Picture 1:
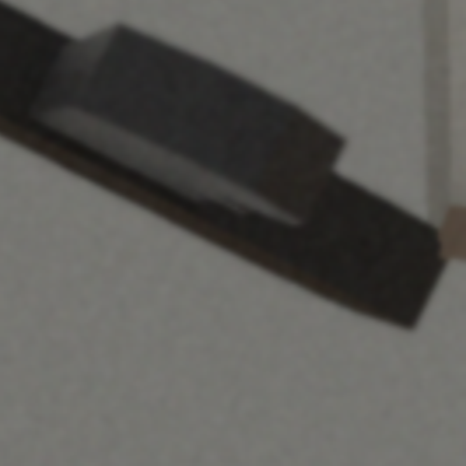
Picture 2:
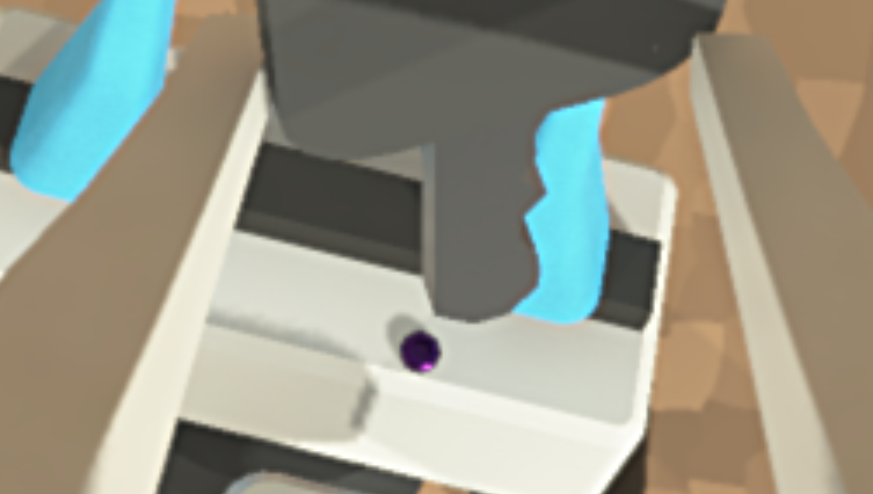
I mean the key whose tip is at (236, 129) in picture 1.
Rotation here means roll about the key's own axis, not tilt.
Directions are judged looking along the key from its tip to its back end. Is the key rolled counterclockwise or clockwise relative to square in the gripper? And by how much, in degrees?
Clockwise, 19°
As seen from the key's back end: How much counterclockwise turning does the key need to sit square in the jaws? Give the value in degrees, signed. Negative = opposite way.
-19
